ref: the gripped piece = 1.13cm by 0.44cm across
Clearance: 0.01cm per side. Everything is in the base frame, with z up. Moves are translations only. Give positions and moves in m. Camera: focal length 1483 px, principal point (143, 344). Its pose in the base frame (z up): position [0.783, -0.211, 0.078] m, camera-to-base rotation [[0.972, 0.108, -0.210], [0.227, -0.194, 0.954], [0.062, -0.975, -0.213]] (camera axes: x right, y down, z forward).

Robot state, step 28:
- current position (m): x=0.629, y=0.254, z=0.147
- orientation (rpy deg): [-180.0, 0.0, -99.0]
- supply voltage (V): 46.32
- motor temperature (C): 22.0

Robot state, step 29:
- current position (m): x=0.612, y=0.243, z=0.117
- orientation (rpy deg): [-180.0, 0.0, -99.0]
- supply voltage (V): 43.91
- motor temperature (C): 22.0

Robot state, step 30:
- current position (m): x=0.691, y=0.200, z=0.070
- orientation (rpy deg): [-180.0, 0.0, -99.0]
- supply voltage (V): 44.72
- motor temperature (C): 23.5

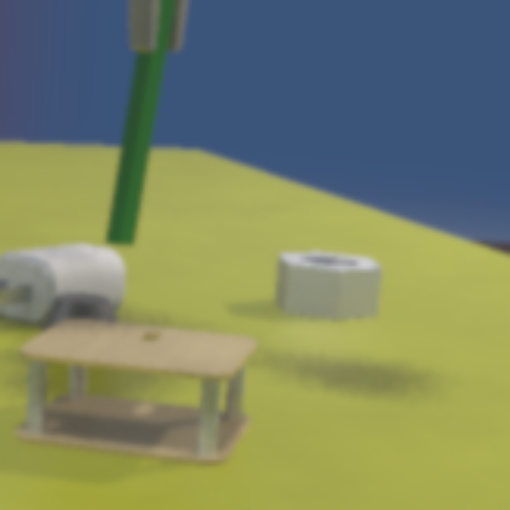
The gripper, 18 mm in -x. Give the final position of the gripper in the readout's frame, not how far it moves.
x=0.673, y=0.200, z=0.070
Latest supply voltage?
44.72 V
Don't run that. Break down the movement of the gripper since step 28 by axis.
x=0.062, y=-0.054, z=-0.077
